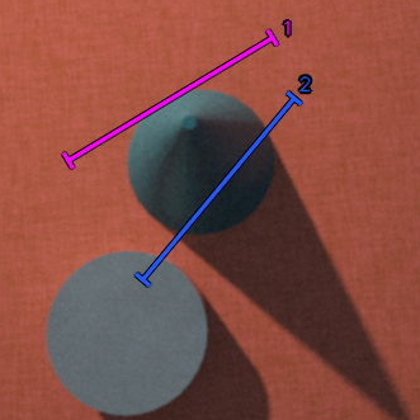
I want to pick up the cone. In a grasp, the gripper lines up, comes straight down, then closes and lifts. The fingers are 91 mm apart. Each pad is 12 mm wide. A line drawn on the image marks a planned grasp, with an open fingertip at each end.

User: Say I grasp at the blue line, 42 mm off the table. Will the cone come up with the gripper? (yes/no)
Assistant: no
